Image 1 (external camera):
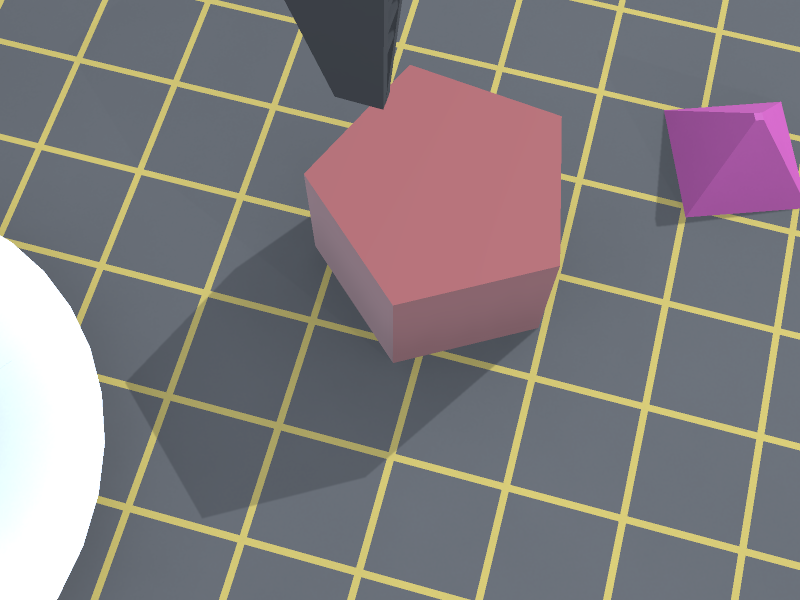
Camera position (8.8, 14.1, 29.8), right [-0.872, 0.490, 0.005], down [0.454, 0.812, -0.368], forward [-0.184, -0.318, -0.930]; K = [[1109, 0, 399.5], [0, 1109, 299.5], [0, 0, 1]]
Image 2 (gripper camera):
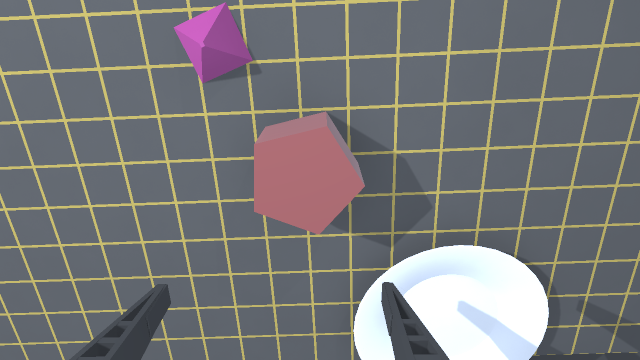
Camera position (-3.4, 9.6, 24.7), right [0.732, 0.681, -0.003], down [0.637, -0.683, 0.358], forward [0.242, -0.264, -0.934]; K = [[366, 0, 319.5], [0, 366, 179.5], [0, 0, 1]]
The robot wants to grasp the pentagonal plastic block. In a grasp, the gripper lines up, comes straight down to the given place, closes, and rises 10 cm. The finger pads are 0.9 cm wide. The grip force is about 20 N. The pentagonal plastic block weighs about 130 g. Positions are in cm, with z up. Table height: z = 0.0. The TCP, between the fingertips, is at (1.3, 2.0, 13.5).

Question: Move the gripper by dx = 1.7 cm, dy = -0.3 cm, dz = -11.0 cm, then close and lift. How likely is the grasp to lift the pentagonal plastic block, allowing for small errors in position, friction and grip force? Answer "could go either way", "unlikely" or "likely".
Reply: could go either way

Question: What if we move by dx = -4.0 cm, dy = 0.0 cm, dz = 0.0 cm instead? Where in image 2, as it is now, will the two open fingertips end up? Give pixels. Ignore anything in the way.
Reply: (72, 228) and (300, 226)

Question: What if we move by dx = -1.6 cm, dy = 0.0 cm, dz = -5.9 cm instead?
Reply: (188, 202) and (342, 200)
